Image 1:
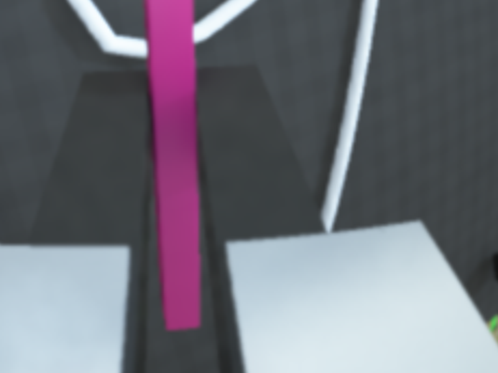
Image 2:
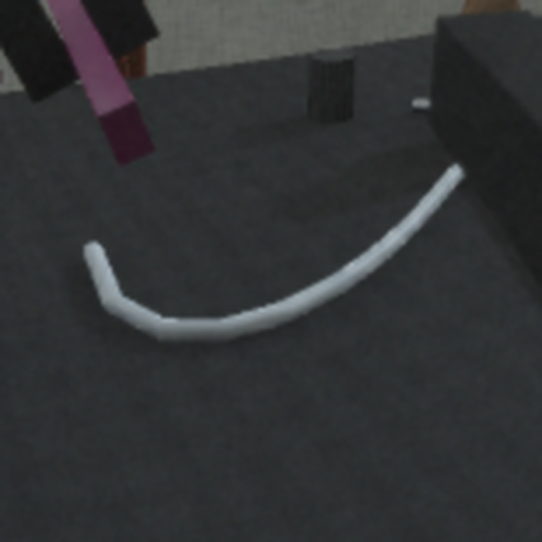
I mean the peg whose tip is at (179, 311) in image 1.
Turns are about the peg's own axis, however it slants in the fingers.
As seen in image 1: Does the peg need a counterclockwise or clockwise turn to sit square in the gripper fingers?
clockwise

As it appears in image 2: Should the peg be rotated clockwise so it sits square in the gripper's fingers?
no
